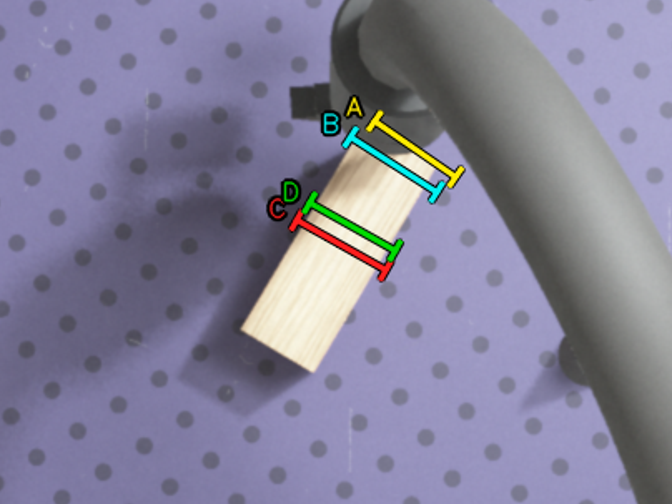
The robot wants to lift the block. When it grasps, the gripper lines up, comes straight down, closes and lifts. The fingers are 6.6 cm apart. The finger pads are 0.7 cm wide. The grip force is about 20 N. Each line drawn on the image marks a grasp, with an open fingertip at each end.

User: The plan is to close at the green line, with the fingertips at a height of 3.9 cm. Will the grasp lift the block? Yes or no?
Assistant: Yes
